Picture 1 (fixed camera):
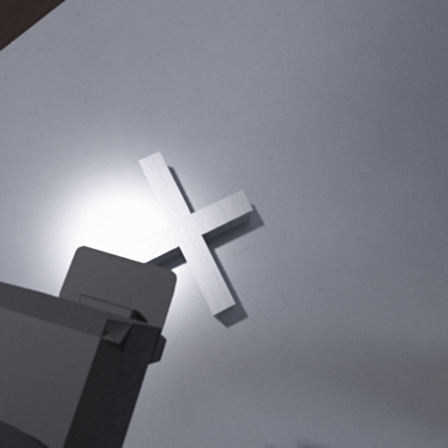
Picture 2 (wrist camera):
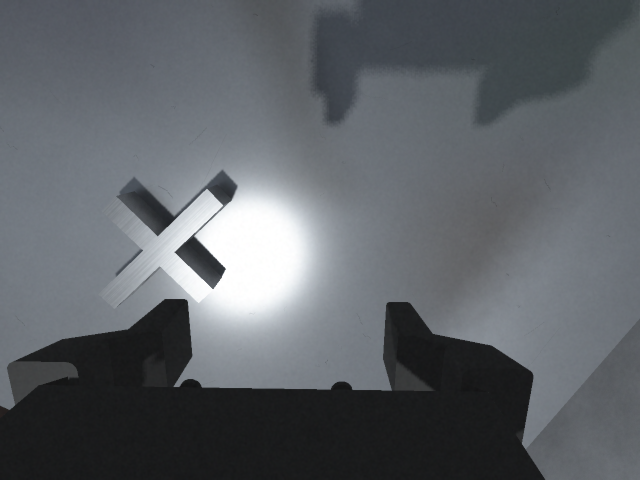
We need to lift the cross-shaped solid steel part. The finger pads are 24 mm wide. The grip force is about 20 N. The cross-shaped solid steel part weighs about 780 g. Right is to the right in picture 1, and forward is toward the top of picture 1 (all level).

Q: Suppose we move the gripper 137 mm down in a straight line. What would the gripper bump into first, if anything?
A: Nothing
